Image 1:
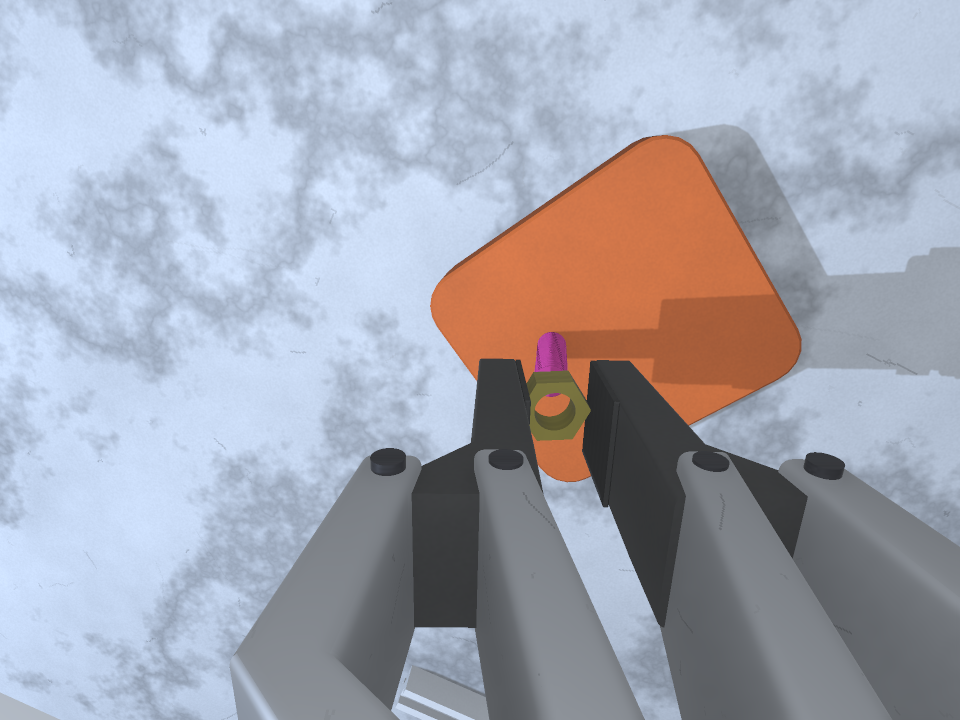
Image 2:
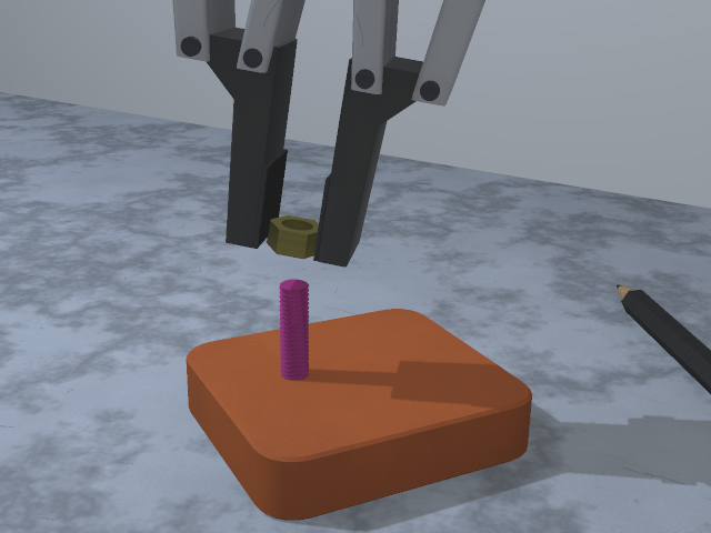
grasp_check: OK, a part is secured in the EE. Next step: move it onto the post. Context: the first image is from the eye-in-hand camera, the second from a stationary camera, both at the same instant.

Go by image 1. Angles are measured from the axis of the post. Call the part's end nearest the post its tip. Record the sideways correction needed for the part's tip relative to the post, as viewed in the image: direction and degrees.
Right, 8°
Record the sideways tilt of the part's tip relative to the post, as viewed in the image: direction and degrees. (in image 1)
Left, 8°
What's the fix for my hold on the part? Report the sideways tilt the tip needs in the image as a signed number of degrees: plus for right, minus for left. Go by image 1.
8°
